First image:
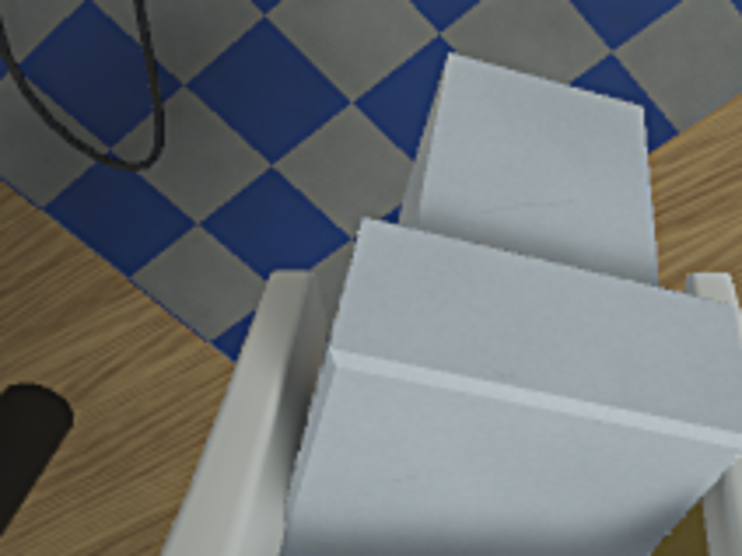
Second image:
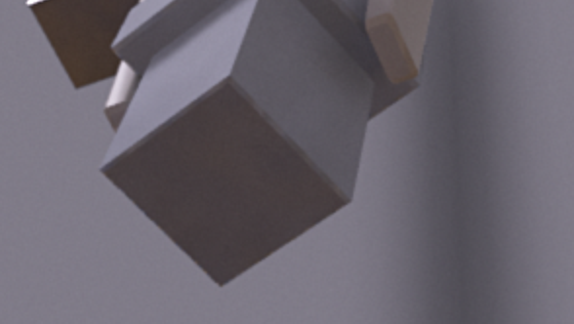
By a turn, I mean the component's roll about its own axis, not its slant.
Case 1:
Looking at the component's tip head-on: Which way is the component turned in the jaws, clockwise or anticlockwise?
Anticlockwise
